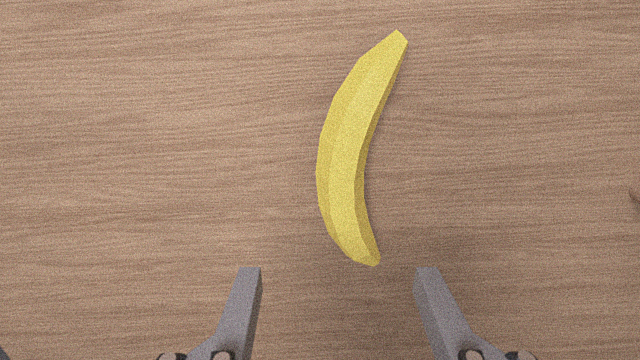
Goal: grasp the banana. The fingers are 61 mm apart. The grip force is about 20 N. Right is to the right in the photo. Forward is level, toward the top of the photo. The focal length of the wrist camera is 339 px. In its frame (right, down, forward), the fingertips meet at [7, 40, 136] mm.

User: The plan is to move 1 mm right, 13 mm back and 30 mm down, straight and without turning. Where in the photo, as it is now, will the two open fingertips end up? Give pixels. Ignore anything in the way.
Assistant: [275, 255] and [397, 255]

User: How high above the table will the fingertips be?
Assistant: 64 mm

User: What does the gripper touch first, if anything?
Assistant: Nothing
